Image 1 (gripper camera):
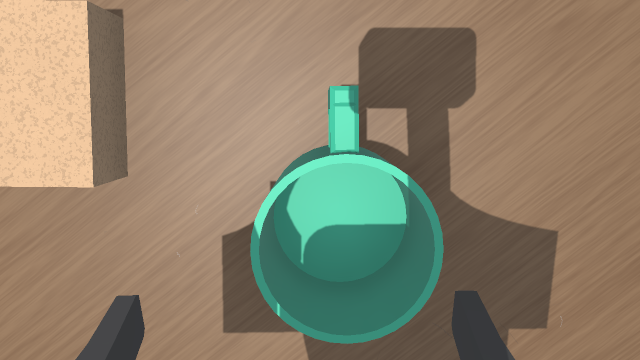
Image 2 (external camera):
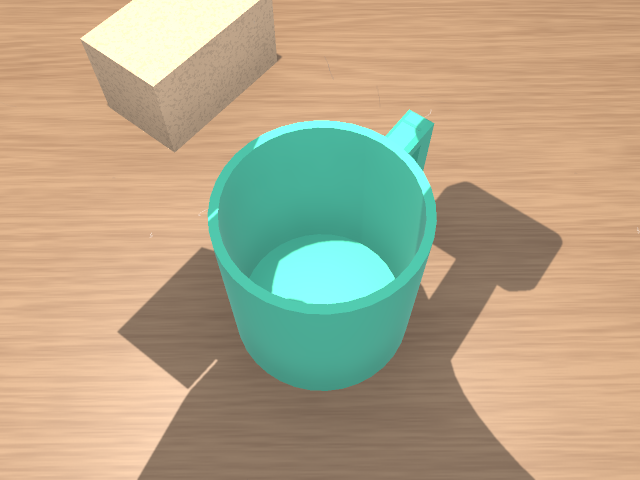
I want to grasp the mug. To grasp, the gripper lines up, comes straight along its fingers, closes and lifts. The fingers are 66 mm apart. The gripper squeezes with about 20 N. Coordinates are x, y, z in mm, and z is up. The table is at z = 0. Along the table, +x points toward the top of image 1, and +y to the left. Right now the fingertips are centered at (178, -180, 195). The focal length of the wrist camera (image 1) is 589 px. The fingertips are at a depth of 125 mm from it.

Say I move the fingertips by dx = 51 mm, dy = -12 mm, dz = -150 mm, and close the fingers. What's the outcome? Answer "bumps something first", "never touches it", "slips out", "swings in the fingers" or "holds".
holds

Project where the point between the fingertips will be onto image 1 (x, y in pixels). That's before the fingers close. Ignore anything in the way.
(334, 92)

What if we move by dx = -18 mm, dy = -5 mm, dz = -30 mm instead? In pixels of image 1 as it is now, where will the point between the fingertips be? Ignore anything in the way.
(320, 336)

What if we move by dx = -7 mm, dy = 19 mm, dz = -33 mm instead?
(230, 294)
